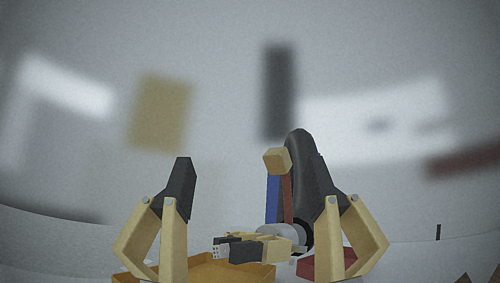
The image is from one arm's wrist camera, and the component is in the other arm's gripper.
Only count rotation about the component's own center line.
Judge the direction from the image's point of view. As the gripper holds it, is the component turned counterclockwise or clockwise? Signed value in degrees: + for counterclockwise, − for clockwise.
18.6
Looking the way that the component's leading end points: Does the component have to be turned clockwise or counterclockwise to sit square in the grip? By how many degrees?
18.6 degrees counterclockwise
